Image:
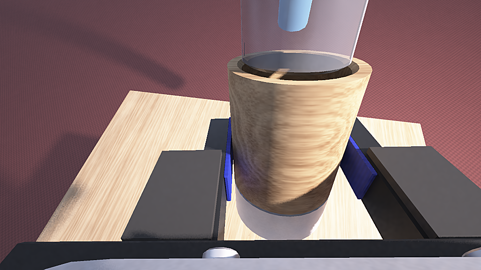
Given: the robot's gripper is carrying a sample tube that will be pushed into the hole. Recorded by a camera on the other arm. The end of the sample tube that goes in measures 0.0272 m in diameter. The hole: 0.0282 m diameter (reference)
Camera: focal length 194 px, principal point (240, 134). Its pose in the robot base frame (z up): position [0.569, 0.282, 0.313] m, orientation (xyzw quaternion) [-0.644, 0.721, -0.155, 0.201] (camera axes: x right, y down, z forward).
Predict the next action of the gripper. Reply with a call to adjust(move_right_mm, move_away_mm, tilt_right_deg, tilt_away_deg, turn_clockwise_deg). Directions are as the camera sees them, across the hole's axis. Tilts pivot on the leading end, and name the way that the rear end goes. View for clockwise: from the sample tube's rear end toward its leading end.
adjust(0.3, 0.1, 0, 0, 0)

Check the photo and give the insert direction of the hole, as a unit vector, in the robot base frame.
[-0.45, 0.09, -0.89]

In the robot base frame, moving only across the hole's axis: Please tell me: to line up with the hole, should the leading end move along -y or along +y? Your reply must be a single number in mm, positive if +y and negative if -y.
-0.3

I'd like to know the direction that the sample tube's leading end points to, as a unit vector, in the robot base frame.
[-0.46, 0.09, -0.89]
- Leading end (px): (293, 61)
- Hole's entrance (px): (294, 62)
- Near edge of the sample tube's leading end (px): (291, 75)
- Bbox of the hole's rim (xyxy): [242, 52, 353, 78]
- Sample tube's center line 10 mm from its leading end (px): (298, 17)
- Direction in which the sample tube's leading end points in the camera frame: [0.03, 0.83, 0.55]

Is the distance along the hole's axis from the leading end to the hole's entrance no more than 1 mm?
Yes
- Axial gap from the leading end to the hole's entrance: 0.2 mm
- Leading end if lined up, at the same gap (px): (294, 61)
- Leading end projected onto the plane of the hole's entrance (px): (293, 62)
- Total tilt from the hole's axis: 0°
